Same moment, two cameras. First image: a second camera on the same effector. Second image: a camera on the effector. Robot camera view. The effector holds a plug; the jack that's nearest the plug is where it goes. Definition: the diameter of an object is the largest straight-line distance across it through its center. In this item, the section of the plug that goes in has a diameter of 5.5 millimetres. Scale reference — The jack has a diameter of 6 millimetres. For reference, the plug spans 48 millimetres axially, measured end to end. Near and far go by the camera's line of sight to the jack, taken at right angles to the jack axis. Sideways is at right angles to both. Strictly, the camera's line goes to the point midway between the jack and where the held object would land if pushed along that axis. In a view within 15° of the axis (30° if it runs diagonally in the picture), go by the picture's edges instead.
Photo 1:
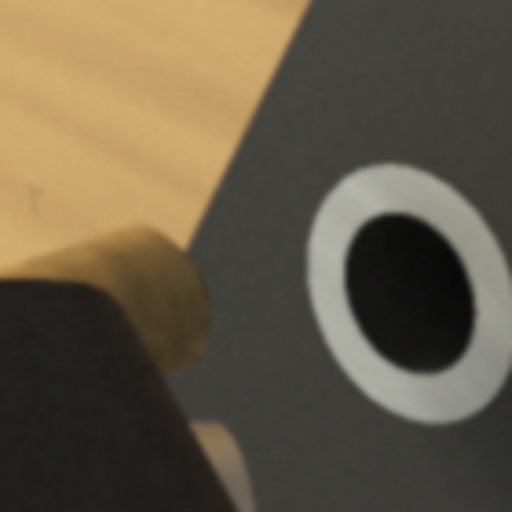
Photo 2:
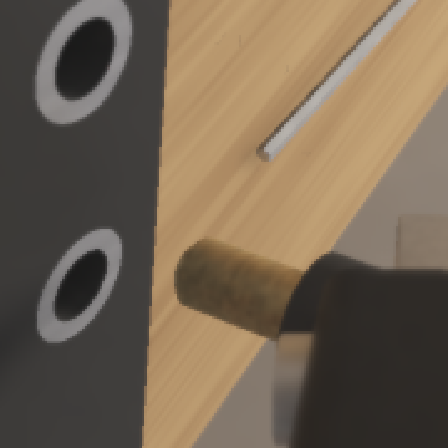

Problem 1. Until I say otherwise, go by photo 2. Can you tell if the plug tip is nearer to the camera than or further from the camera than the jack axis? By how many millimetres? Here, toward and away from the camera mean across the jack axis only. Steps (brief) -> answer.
Photo 2: tip at x=189, y=268, jack at x=80, y=285
Photo 1: tip at x=173, y=289, jack at x=408, y=293
Let g be the gap along the axis, d the offset away from photo 2's camera, and s the offset downward in photo 2
s ≈ -4.7 mm
In photo 2 it looks 6.3 mm out along the axis: 0.88 g + 0.47 d + 0.01 s = 6.3
In photo 1 it looks -2.2 mm across the axis (down is positive): -0.97 d + 0.24 s = -2.2
Solving: g = 6.6 mm, d = 1.1 mm
Answer: further, 1.1 mm
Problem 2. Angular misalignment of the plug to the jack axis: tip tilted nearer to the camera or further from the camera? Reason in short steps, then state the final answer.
Tip at x=189, y=268
10 mm back along its center line: x=301, y=310
If it were straight, that would be at x=300, y=323
The difference has a component of 4.4 px nearer to the camera
At about 4.36 px/mm, that's 4.4 / 4.36 = 1.0 mm
Its rear end leans asin(1.0 / 10) = 6° that way, so its tip points further from the camera
Answer: further
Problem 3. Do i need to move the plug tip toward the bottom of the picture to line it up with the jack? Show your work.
Tip at x=189, y=268, jack at x=80, y=285
Gap along the axis ≈ 6.6 mm
Pushed straight in, it lands at x=119, y=233
Its miss has a component of 63.9 px toward the top of the picture
Scale that way ≈ 13.45 px/mm
Offset = 63.9 / 13.45 = 4.8 mm
Answer: yes
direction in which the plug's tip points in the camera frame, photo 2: [-0.90, -0.27, 0.33]
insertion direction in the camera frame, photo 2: [-0.89, -0.38, 0.26]
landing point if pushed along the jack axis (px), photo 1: x=305, y=257
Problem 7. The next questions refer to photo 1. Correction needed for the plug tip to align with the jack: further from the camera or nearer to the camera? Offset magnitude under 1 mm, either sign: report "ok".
nearer
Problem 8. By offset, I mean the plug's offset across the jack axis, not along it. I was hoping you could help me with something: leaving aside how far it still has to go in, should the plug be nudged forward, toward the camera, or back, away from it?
forward
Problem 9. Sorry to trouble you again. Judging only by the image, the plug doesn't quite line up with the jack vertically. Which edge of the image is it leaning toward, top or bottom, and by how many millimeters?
Top, 2.2 mm
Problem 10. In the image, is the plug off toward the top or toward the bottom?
Top
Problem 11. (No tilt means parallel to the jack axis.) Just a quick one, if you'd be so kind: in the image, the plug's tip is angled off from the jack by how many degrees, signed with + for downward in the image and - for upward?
-5°
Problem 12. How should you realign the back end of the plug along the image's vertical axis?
Tilt it up
